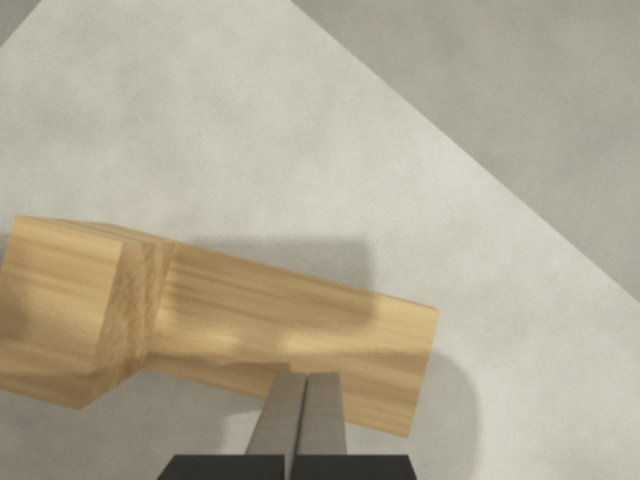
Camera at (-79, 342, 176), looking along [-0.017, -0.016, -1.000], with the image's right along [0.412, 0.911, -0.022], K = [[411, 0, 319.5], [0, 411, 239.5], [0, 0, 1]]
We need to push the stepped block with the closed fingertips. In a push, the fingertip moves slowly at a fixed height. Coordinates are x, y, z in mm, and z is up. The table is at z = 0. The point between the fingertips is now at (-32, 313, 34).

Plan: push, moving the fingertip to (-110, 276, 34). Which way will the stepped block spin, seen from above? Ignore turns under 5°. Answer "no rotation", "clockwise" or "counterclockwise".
counterclockwise

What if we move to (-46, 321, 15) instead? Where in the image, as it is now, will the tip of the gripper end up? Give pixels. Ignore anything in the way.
(315, 344)

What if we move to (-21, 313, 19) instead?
(322, 414)

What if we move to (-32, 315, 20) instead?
(313, 386)

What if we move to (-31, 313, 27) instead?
(310, 396)

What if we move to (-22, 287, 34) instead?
(251, 459)

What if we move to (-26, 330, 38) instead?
(359, 403)

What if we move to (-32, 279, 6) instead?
(235, 409)
